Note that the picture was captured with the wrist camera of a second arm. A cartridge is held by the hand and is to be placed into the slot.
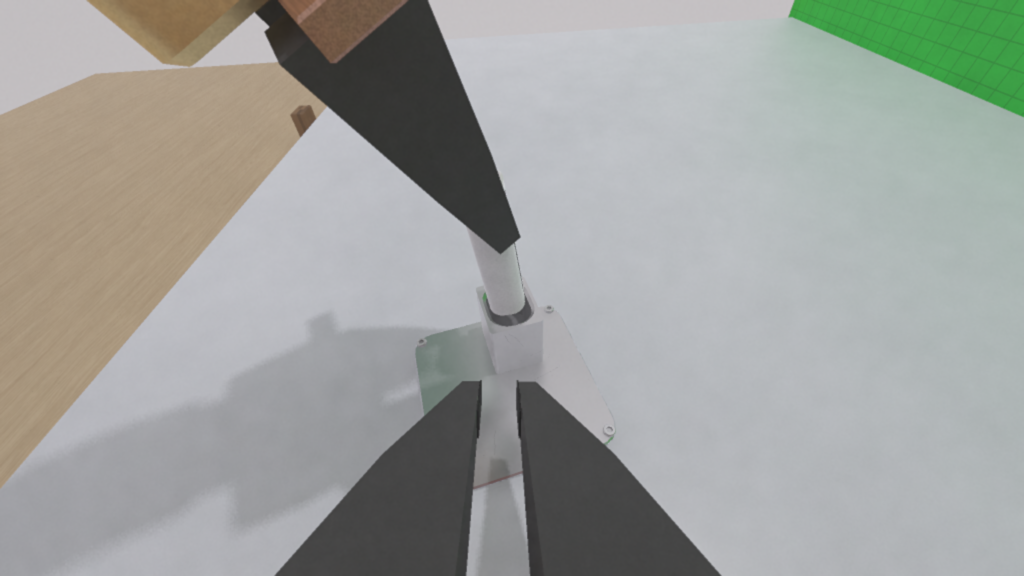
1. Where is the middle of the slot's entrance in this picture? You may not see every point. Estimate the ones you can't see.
(508, 303)
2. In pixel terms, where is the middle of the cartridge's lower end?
(507, 297)
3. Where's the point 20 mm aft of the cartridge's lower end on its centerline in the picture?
(500, 269)
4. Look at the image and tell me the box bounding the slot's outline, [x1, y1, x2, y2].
[485, 284, 531, 324]
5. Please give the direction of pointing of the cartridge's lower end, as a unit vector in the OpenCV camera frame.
[0.14, 0.65, 0.75]
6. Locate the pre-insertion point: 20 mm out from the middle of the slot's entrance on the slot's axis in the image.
(505, 274)
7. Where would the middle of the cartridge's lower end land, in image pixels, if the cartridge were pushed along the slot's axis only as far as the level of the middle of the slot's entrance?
(507, 301)
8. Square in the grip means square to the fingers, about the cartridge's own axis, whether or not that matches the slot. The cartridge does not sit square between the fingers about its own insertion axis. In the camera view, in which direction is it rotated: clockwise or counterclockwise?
Clockwise
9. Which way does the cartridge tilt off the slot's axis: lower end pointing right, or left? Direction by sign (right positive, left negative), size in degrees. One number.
5
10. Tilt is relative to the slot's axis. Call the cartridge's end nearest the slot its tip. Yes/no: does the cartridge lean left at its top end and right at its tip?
yes
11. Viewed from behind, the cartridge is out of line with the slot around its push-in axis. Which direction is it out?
Clockwise
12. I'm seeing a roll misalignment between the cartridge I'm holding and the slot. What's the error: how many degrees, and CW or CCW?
14° CW
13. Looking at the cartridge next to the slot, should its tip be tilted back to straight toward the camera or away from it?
Its tip should be tilted back toward the camera.
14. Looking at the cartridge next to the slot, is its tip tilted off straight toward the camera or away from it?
Its tip is tilted off away from the camera.
